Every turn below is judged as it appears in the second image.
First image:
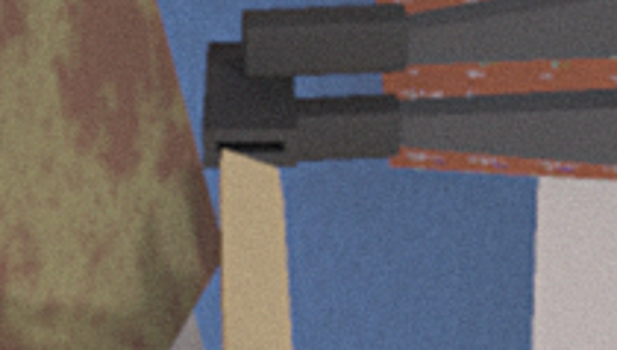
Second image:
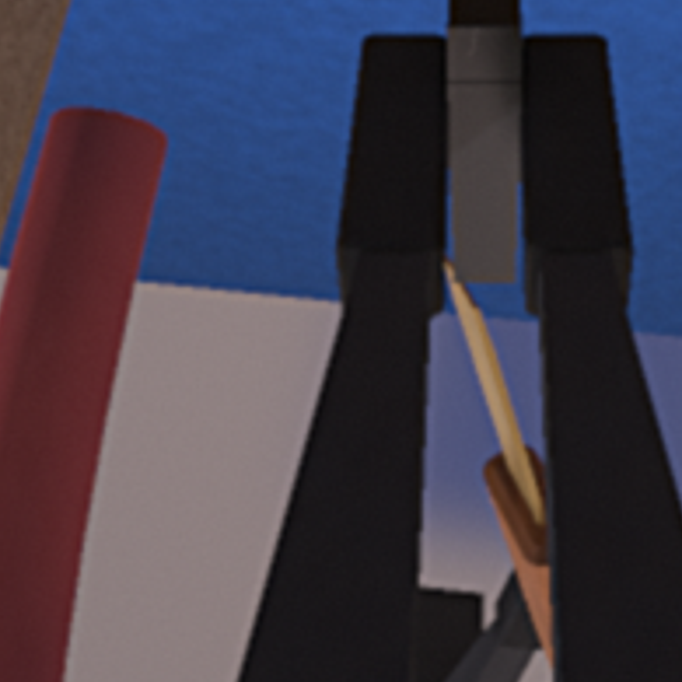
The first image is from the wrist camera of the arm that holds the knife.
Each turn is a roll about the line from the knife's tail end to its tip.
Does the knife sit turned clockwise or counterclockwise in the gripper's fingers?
counterclockwise

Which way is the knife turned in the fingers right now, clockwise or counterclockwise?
counterclockwise
